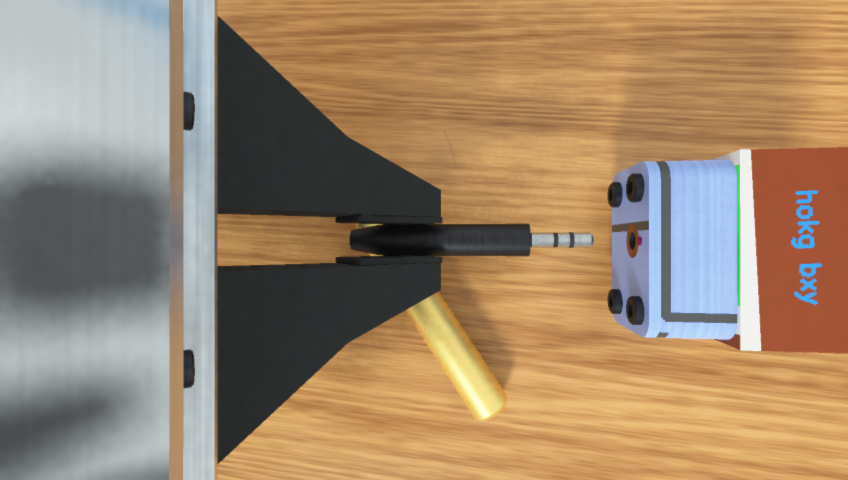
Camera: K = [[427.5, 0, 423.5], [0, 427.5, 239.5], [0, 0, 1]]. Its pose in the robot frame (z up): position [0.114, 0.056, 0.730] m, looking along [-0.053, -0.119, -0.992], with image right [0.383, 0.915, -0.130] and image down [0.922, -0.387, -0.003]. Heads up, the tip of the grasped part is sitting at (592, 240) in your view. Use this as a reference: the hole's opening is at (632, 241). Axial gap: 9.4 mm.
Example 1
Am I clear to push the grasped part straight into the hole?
Not yet. Shift the grasped part 2.2 mm away from the camera. Then push it straight in.
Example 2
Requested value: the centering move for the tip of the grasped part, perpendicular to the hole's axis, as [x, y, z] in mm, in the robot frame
[0.2, -0.1, -2.2]
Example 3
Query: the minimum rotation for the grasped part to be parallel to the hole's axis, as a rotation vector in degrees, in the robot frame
[0, 0, 0]
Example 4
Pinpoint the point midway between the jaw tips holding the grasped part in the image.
(427, 240)
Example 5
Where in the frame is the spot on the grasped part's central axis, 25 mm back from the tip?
(480, 240)
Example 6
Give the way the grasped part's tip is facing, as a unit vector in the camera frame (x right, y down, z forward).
[0.99, 0.00, -0.13]
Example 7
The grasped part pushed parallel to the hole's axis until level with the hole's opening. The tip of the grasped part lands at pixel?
(635, 240)
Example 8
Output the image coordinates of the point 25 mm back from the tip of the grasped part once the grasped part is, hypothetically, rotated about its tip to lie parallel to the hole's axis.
(480, 240)
